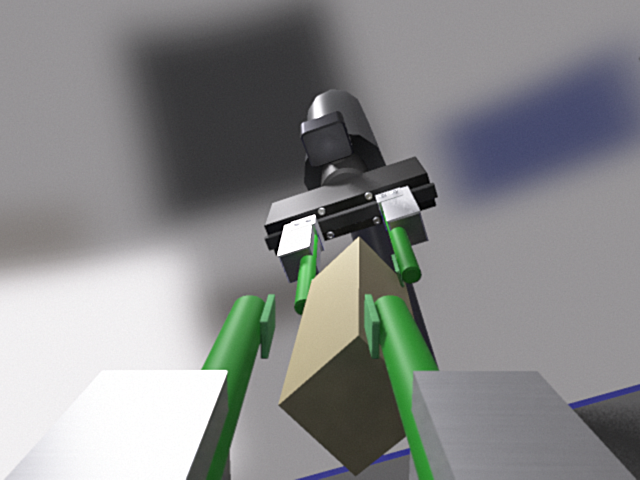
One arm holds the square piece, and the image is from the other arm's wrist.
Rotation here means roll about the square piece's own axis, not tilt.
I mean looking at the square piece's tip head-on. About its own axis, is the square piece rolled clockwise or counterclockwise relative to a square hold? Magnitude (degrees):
counterclockwise, 26 degrees
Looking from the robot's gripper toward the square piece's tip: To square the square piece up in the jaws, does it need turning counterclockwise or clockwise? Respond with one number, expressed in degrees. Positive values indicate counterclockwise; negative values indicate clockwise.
26
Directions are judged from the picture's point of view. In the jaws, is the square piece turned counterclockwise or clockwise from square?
counterclockwise
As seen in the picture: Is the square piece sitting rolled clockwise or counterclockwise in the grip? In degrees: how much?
counterclockwise, 26 degrees
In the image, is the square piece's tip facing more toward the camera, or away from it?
toward
